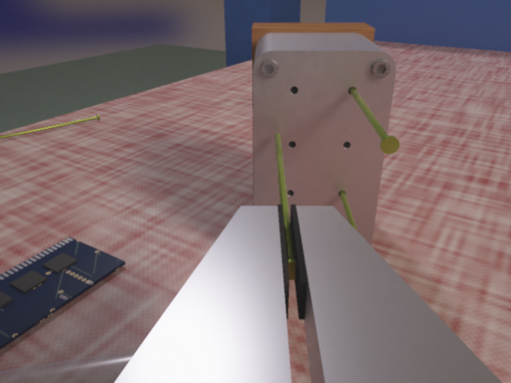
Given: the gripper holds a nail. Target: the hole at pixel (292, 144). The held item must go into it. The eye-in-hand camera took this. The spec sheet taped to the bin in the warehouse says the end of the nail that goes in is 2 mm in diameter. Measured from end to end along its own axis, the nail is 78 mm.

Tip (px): (277, 132)
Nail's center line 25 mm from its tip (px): (279, 161)
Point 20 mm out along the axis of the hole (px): (295, 167)
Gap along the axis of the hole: 1.0 mm
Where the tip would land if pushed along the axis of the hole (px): (276, 131)
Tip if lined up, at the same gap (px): (292, 145)

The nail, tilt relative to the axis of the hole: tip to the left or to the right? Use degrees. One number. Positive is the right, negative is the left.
-1

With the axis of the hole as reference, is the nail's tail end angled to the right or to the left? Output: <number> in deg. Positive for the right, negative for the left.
1

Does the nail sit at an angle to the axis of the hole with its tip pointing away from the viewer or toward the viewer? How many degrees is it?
0°

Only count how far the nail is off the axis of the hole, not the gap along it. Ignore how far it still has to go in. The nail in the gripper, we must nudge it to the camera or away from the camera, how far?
Away from the camera, 5.5 mm.

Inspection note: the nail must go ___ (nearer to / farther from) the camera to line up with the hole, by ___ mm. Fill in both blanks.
Farther from, 5.5 mm
